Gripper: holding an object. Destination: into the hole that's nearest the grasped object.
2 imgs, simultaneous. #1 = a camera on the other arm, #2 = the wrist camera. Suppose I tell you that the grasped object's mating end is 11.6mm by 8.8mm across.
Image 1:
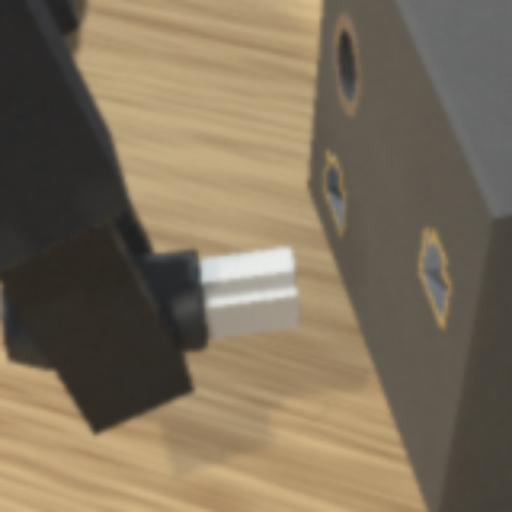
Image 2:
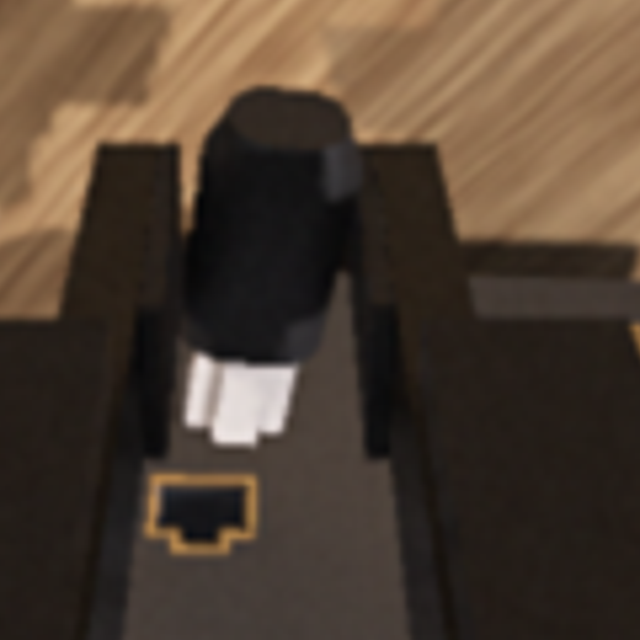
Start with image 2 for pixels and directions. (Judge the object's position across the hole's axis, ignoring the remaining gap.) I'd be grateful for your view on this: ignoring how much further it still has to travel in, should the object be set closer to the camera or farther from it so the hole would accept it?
closer
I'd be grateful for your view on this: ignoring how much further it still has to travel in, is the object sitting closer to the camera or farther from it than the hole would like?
farther
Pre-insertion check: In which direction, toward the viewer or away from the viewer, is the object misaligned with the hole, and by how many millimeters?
Away from the viewer, 1 mm
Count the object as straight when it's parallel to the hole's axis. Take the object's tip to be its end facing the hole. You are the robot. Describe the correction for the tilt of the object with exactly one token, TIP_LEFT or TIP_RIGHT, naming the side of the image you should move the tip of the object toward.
TIP_RIGHT
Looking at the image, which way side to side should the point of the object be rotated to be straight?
Right
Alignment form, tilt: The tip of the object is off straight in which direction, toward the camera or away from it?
The tip is off straight by 5° toward the camera.
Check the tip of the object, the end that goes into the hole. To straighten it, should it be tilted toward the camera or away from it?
Away from it
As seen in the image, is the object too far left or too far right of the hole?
Too far right
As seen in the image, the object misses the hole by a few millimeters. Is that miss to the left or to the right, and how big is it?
To the right, 5 mm
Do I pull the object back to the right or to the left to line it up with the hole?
left
